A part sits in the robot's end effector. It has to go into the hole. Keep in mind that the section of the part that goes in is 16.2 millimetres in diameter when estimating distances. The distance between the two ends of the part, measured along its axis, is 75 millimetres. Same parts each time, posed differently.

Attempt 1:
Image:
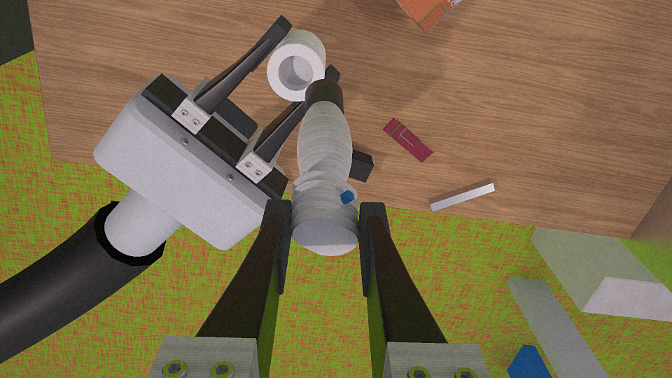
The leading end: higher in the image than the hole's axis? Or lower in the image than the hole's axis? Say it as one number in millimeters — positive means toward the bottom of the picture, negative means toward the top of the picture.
+0.8
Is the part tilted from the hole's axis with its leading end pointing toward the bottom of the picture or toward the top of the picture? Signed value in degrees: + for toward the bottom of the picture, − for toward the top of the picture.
-20
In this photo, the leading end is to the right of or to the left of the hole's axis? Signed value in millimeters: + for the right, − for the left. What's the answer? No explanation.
+14.5
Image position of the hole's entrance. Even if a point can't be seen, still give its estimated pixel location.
[295, 73]
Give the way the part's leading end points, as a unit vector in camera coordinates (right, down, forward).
[-0.01, -0.77, 0.64]

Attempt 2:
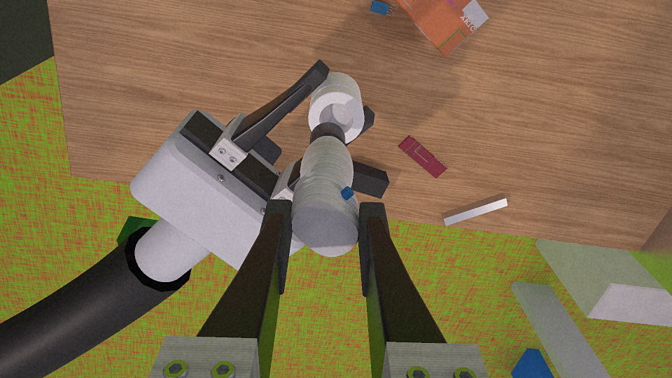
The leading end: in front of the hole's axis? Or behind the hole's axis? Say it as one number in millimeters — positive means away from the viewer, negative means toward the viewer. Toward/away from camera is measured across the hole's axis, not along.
+1.0
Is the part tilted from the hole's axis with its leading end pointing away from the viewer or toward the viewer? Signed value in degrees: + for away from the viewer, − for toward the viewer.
0
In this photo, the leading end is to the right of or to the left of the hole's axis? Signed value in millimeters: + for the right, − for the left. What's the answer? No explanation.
-4.0
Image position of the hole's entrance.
[336, 119]
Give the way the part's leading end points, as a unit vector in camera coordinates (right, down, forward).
[0.01, -0.51, 0.86]

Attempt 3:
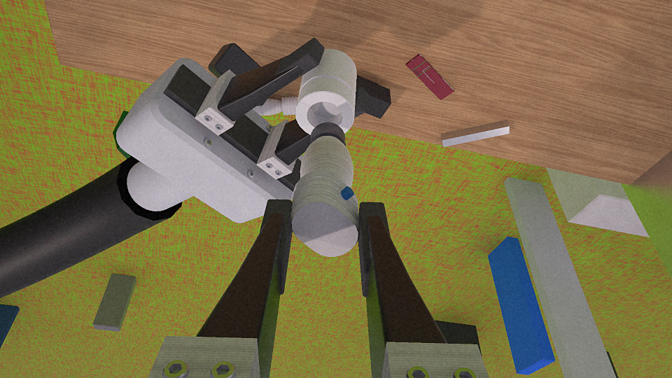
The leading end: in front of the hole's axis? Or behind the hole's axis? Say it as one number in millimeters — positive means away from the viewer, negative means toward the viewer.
+1.8
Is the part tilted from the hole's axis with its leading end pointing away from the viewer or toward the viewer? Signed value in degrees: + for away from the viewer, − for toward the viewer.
+18
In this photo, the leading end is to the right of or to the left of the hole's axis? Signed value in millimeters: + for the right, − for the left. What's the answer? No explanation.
+2.7
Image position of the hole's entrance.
[324, 116]
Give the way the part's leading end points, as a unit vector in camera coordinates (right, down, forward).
[0.01, -0.51, 0.86]

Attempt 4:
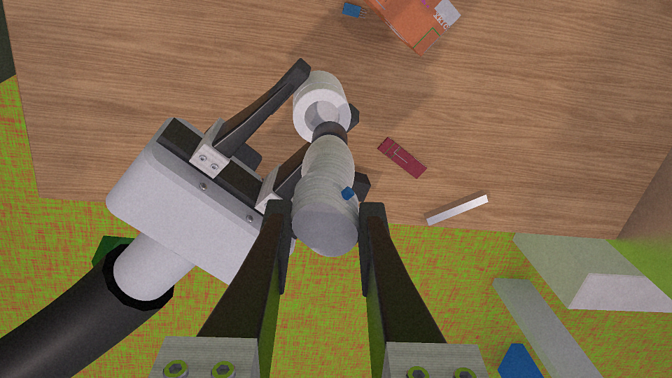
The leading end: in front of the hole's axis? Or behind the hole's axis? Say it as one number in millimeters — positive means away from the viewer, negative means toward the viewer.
+4.5
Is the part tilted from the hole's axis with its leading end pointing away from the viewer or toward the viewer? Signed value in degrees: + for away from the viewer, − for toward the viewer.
-1
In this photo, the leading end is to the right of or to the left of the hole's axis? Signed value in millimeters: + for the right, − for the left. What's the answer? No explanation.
+2.1
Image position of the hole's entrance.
[322, 117]
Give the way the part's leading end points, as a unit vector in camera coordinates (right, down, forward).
[0.02, -0.51, 0.86]
